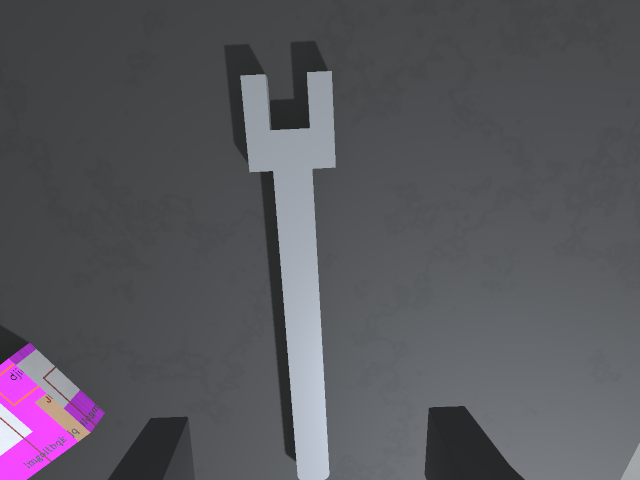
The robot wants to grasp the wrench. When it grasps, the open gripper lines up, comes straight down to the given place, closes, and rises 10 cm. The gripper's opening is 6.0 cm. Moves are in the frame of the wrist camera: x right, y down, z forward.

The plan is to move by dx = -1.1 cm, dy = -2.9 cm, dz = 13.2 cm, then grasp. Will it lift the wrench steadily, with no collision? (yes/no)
yes
